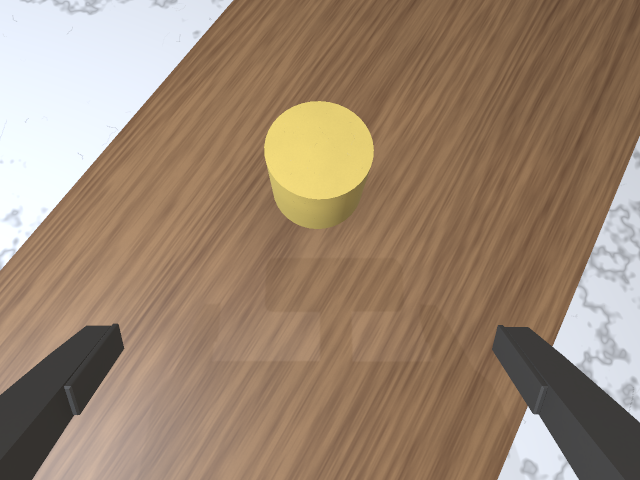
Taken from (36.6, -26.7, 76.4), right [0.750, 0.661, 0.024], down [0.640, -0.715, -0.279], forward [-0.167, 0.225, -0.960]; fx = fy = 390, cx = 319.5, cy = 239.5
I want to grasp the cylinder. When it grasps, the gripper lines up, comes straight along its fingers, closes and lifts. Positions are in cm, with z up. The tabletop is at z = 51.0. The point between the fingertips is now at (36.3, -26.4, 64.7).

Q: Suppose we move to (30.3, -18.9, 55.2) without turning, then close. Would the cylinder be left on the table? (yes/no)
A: no

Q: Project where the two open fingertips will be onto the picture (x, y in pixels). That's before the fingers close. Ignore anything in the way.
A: (227, 175) and (409, 177)

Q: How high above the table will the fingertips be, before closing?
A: 4.2 cm

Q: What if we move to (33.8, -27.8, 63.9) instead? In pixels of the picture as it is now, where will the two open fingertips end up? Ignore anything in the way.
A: (44, 318) and (391, 320)

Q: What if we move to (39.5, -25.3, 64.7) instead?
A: (229, 386) and (609, 386)
